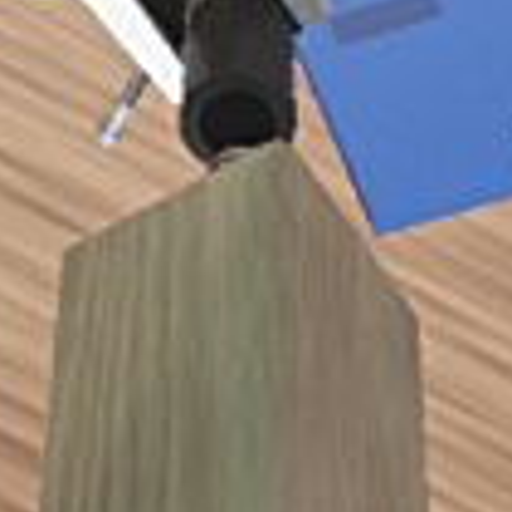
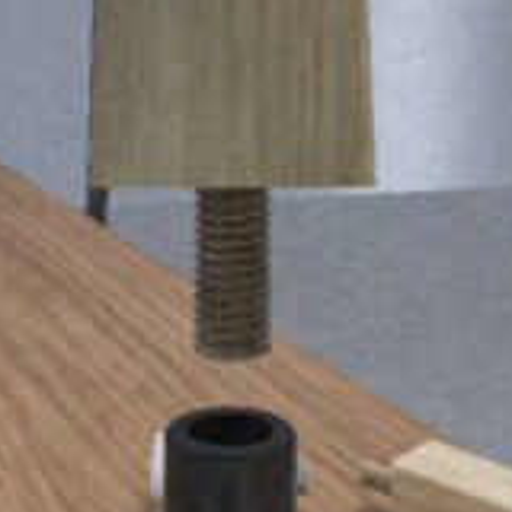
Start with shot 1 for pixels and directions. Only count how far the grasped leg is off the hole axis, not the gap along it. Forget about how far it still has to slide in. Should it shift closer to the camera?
Yes

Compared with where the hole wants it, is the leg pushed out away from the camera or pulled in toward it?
Pushed out

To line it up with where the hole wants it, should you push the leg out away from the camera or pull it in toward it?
Pull in

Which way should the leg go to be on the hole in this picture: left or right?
left

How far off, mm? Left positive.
-0.9 mm
